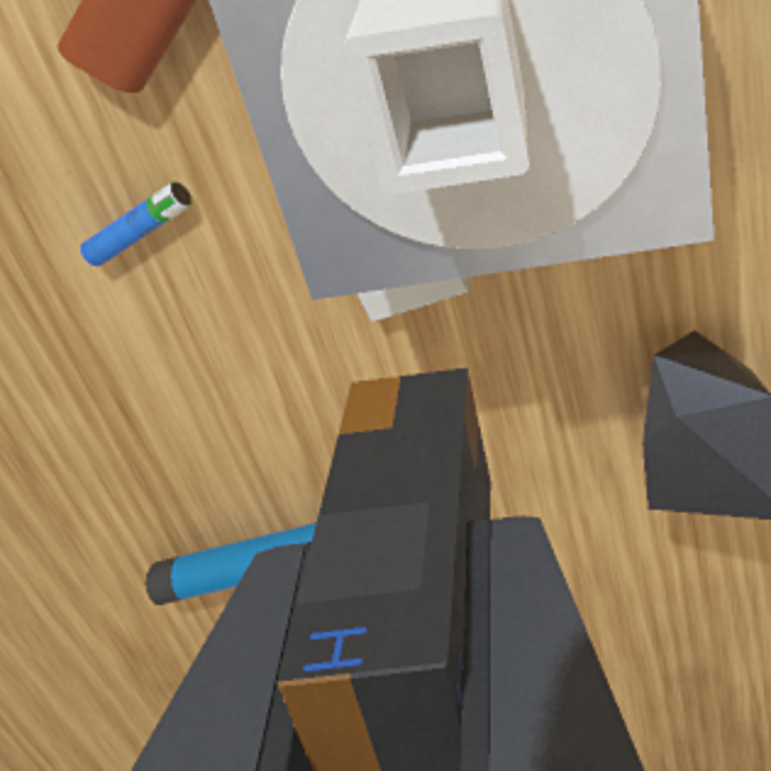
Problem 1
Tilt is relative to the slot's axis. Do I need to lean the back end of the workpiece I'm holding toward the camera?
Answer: No.
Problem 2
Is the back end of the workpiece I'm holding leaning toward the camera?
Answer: Yes.
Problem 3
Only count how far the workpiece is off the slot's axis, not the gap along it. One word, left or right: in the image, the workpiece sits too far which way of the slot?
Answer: right
